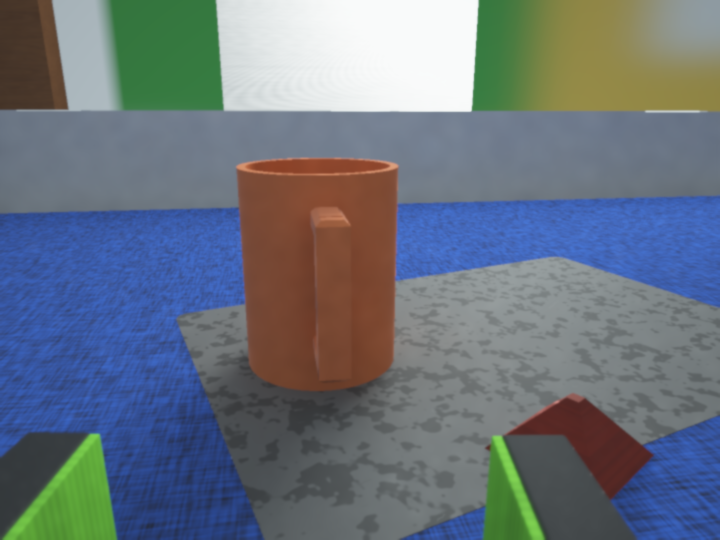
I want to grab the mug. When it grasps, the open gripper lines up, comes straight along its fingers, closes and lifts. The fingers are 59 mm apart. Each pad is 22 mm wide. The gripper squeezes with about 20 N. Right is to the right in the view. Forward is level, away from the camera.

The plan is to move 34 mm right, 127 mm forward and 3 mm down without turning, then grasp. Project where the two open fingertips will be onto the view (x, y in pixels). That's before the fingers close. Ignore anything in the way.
(347, 272) and (500, 273)

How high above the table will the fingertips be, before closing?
55 mm

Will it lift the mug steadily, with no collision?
No
